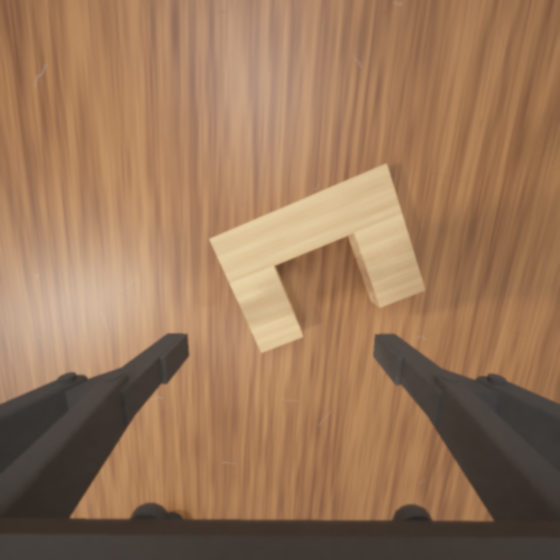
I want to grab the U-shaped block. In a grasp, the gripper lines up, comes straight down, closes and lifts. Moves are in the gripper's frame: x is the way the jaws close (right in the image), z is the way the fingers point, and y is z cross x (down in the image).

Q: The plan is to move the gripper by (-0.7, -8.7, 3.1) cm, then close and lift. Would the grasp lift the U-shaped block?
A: No.

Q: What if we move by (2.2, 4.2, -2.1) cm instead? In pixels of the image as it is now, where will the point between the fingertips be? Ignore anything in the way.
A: (328, 451)

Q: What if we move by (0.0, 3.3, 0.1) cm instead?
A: (280, 400)

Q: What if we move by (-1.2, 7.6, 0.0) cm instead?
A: (259, 467)

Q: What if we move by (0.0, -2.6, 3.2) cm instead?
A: (281, 283)
